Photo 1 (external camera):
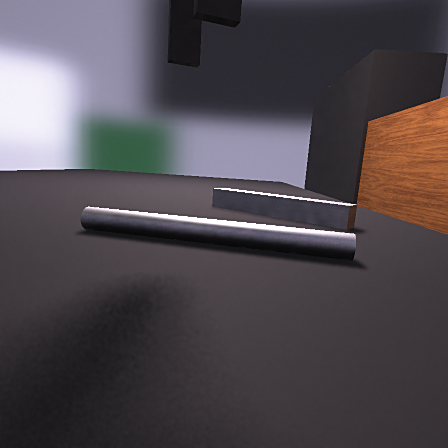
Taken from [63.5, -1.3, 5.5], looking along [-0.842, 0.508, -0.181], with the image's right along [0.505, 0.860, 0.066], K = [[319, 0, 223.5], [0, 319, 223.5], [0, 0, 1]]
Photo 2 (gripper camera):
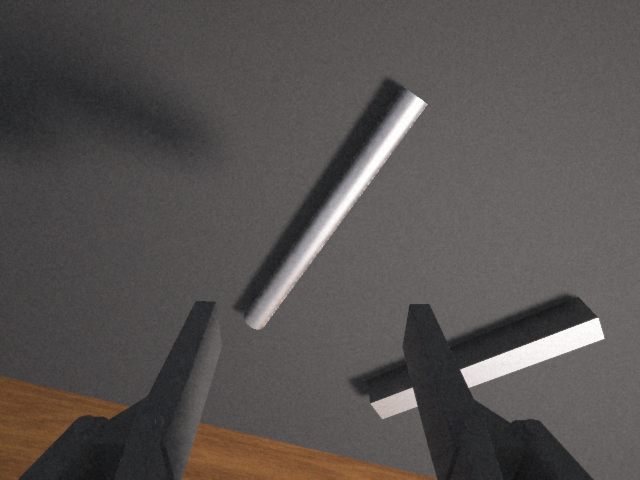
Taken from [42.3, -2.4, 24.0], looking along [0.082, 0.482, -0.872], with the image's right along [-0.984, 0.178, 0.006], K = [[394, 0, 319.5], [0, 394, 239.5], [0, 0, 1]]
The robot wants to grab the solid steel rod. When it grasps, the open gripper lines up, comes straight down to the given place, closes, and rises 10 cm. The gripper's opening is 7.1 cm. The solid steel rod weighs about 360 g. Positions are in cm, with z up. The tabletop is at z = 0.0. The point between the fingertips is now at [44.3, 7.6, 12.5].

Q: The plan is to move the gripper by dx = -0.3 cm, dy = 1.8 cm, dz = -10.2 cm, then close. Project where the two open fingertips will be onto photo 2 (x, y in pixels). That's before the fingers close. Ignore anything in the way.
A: [268, 235] and [381, 237]

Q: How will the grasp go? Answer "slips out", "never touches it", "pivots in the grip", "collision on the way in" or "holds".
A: never touches it
